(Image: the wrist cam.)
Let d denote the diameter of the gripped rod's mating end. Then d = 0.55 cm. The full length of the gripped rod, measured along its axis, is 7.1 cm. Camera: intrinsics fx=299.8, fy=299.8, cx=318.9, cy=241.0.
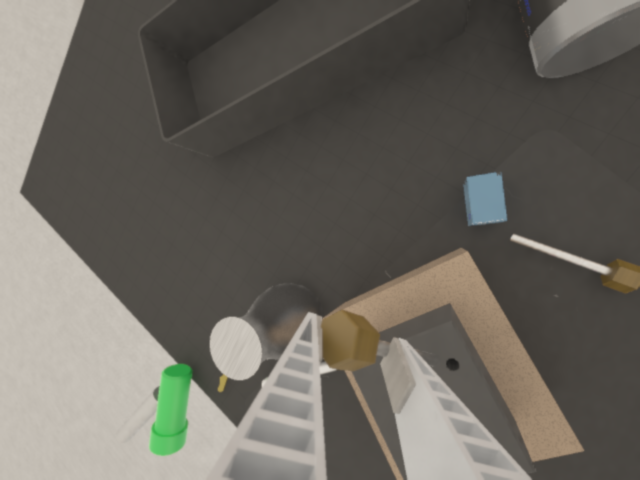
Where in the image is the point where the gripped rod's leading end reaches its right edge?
[441, 361]

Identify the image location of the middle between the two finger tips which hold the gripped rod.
[351, 340]

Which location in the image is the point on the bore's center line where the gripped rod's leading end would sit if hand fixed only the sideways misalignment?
[453, 369]

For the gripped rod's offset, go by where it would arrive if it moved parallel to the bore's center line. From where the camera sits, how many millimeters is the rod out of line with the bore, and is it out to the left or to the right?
8 mm, to the left

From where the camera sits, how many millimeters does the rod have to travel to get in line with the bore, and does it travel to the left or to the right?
8 mm, to the right

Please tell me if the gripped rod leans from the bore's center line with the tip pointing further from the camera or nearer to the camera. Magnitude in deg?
Further, 24.5°

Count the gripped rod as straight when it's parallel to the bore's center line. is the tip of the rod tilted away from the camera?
yes

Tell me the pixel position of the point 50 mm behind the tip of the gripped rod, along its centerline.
[373, 346]

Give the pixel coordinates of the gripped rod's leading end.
[435, 360]

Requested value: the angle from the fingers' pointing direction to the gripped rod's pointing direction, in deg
61.4°

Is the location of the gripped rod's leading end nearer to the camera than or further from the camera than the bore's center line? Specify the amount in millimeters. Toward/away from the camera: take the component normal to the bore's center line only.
Nearer, 3 mm

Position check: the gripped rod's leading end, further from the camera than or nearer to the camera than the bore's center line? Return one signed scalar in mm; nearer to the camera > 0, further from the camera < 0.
3

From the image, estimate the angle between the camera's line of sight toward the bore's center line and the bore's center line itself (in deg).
21.8°

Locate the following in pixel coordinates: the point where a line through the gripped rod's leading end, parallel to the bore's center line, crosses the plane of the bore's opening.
[435, 356]

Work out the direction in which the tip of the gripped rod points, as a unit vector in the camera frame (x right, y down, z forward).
[0.69, 0.35, 0.63]

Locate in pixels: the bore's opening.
[452, 364]

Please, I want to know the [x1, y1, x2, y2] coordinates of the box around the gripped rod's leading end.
[429, 354, 441, 366]

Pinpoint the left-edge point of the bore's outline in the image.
[446, 364]
